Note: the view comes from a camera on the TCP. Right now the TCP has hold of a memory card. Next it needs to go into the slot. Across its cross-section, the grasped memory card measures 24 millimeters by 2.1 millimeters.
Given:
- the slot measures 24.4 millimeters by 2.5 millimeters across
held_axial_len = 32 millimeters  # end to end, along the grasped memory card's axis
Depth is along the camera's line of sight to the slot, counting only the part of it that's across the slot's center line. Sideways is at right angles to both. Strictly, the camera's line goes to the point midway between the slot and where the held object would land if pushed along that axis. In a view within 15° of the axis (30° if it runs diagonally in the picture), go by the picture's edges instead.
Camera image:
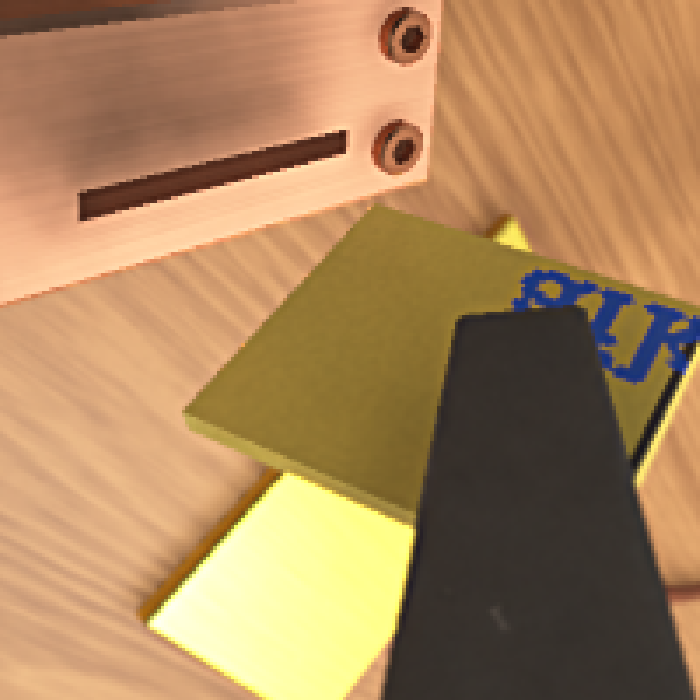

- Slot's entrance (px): (226, 170)
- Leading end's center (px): (289, 304)
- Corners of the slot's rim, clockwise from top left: (77, 192), (348, 128), (347, 153), (78, 222)
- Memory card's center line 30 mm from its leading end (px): (630, 431)
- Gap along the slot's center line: 10.1 mm
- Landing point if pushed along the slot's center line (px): (224, 253)
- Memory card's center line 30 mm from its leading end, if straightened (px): (555, 510)
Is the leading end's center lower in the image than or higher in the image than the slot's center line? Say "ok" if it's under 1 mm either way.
Lower
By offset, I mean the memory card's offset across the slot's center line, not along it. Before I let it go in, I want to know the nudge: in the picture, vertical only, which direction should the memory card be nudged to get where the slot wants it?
Up
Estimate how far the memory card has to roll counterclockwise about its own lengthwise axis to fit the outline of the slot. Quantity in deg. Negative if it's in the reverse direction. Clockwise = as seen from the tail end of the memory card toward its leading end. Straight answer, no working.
-19
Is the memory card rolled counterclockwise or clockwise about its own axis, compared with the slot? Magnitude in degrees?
Counterclockwise, 19°
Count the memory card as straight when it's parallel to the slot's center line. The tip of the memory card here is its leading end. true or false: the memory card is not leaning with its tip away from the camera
true
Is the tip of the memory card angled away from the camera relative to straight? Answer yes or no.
no
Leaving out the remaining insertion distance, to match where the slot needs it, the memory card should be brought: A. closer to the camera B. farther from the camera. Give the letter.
A
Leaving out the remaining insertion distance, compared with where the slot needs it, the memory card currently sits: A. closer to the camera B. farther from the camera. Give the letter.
B
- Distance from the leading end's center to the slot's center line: 7.8 mm
